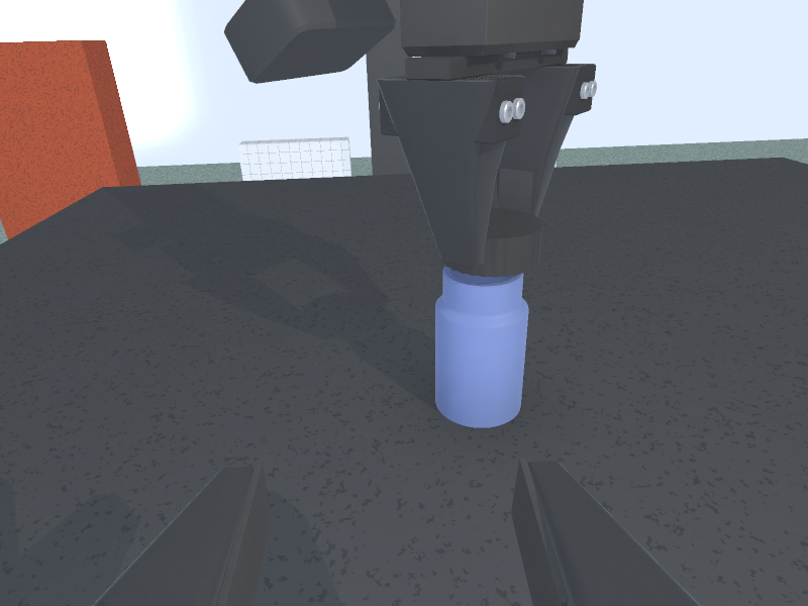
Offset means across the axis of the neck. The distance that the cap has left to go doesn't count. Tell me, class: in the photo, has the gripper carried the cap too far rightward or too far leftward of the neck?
It has carried it too far rightward.

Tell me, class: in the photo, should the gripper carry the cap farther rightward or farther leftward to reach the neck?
It should carry it farther leftward.
